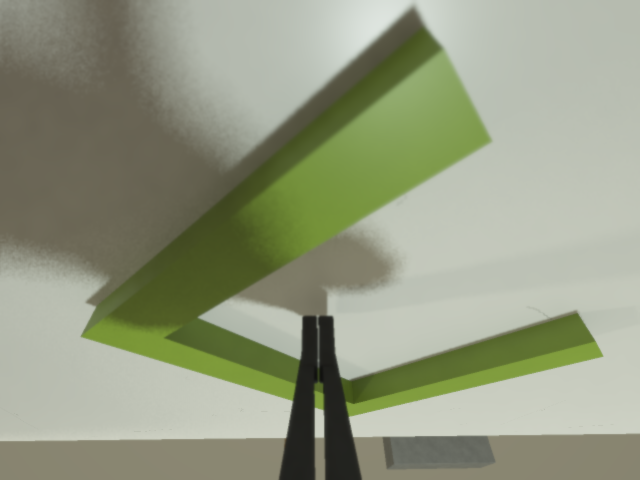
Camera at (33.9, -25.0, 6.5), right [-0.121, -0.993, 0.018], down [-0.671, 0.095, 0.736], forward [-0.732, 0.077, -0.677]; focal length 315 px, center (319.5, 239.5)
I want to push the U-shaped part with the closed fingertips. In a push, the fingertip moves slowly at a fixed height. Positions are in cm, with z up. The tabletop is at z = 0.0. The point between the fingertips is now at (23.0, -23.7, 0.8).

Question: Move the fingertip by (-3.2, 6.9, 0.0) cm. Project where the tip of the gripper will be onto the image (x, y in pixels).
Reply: (180, 369)

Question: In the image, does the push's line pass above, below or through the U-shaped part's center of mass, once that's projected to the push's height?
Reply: Above it

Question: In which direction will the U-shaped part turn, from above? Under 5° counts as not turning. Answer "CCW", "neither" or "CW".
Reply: CCW

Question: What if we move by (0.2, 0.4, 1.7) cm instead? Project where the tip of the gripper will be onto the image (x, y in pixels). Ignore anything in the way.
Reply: (307, 371)
